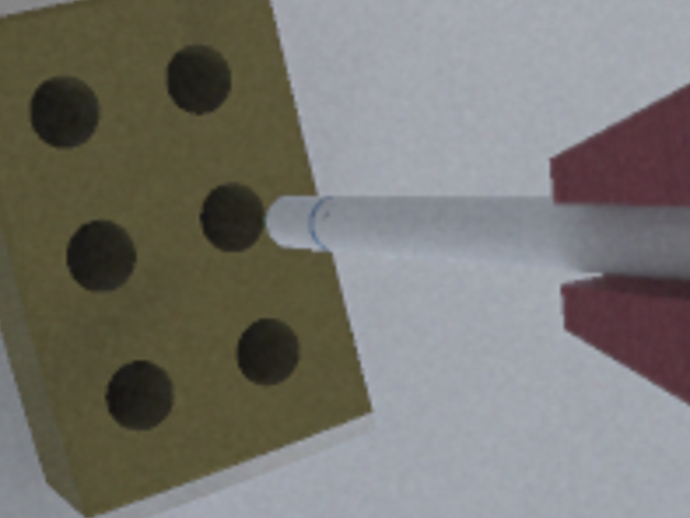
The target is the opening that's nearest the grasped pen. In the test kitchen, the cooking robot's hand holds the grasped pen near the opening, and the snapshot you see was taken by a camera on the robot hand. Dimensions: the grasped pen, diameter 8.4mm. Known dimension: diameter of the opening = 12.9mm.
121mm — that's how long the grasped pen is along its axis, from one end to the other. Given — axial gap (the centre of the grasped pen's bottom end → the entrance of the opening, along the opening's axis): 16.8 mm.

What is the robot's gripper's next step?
It's lined up and straight, so push it straight in.
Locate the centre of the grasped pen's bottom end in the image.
[264, 220]
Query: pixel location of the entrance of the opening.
[233, 217]
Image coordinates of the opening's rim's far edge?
[265, 218]
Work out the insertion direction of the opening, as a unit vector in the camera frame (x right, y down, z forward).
[-0.52, 0.08, 0.85]
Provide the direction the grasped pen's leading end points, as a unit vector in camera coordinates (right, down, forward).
[-0.52, 0.07, 0.85]
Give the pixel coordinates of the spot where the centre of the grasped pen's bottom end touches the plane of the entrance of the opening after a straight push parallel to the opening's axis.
[228, 219]
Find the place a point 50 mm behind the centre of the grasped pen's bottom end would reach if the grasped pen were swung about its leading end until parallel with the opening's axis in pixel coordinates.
[412, 223]
